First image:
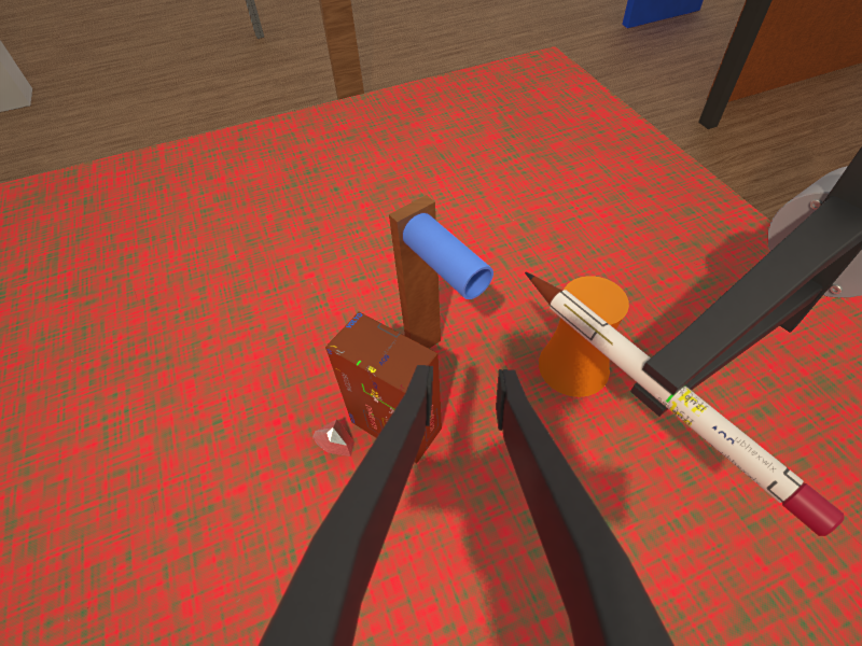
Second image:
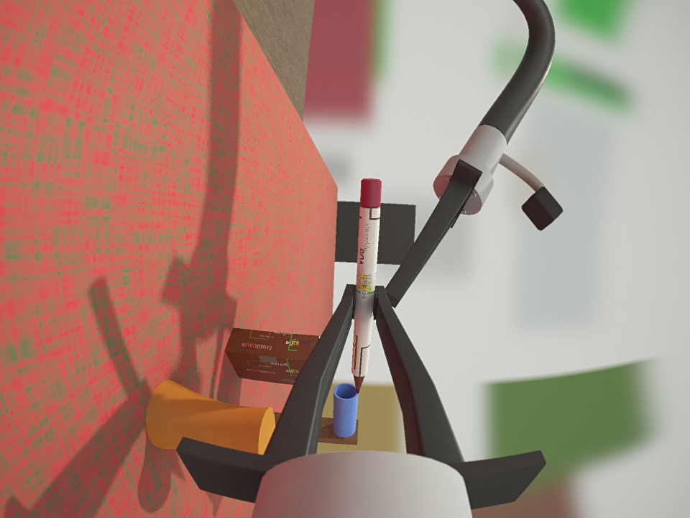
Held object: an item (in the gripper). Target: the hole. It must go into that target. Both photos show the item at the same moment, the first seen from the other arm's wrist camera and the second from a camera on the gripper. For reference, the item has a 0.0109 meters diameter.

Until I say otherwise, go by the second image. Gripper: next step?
Shift the item 8.9 mm to the left and 16.4 mm further from the camera. Then push it straight in.
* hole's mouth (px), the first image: (478, 283)
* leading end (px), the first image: (525, 272)
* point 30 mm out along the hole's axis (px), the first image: (520, 320)
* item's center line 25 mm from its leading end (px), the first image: (564, 304)
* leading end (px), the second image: (357, 393)
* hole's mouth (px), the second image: (346, 391)
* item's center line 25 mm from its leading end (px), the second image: (359, 367)
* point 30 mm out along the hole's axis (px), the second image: (347, 363)
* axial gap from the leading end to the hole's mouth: 14.8 mm
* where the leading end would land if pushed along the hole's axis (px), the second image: (356, 406)
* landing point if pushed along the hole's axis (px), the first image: (504, 255)
